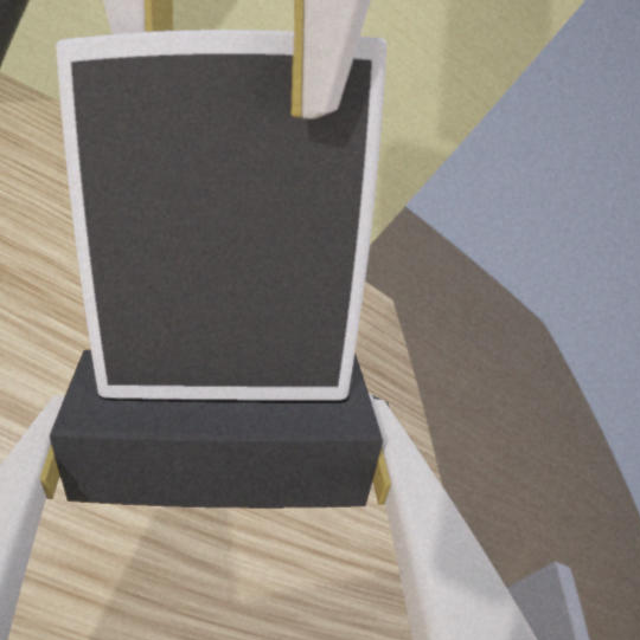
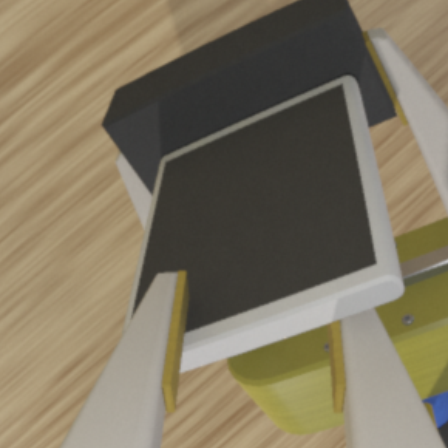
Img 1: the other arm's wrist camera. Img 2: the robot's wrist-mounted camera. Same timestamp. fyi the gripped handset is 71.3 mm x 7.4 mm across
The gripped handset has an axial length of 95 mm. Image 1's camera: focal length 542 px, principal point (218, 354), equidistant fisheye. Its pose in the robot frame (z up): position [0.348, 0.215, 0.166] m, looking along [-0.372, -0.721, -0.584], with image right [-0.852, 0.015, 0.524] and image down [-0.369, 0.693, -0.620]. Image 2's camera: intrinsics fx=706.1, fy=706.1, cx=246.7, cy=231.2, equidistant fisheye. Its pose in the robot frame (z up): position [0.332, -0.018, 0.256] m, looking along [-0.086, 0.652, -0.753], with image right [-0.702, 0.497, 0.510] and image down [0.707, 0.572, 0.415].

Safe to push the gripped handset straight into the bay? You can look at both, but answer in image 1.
Yes. It's lined up and straight, so slide it straight in.
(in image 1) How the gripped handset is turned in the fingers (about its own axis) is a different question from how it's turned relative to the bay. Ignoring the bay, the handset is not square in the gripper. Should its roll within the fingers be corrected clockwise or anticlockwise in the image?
Clockwise
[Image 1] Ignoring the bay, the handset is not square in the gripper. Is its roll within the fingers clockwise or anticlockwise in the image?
Anticlockwise
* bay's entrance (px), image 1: (223, 393)
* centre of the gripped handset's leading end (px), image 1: (222, 393)
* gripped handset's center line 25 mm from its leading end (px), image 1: (222, 316)
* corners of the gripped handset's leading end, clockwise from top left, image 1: (105, 385), (340, 387), (344, 399), (102, 397)
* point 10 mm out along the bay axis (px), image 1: (223, 364)
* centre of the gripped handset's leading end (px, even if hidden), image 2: (256, 124)
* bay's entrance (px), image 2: (257, 124)
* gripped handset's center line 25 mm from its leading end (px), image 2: (254, 165)
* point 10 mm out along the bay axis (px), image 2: (256, 139)
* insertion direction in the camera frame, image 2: [0.02, -0.61, 0.79]
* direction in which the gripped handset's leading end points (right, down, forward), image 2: [0.03, -0.61, 0.79]
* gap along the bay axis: 0.3 mm
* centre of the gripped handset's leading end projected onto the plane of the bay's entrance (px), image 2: (256, 124)
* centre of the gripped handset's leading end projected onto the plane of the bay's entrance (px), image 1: (222, 393)
